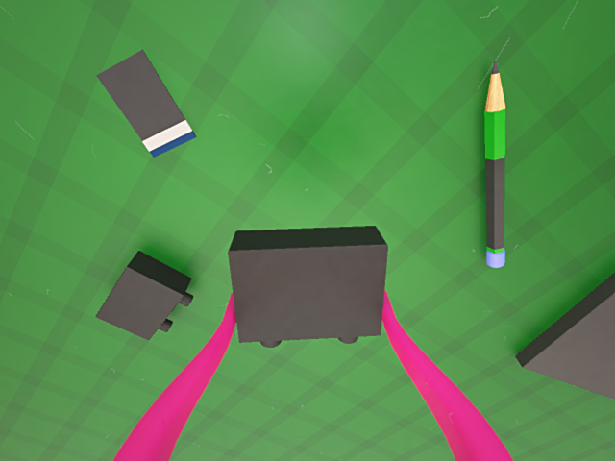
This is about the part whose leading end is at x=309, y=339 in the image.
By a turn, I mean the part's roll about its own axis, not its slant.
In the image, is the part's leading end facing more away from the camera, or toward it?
away
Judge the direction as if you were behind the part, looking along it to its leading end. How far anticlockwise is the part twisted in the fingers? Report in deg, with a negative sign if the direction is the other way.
+3
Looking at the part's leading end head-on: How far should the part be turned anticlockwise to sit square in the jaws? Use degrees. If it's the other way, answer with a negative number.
+3
